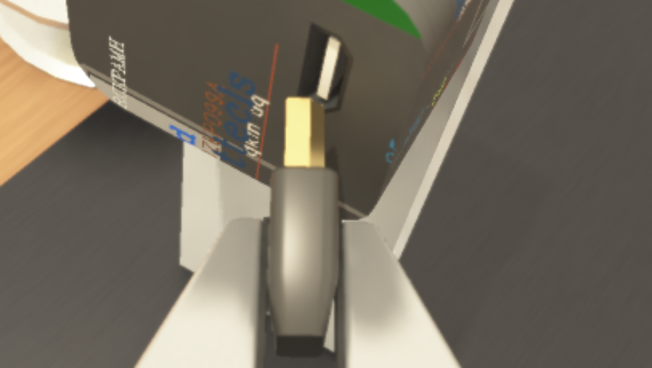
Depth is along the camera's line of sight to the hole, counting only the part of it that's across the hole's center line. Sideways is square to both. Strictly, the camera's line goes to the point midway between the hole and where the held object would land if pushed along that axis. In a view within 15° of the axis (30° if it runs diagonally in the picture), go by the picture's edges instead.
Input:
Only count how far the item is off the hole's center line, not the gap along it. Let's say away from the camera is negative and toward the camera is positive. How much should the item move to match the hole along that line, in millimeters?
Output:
+6.3 mm
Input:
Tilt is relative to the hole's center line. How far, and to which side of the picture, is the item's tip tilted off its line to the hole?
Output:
30° to the left
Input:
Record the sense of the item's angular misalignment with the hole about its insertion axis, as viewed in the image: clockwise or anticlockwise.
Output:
anticlockwise
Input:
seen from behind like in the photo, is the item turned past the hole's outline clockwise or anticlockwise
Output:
anticlockwise
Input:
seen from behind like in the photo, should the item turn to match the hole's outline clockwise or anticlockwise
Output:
clockwise
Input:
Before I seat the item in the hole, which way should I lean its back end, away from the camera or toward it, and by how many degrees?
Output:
Toward the camera, by 3 degrees.
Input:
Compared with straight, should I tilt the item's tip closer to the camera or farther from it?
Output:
Farther from the camera.
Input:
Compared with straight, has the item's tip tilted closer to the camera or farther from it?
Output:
Closer to the camera.
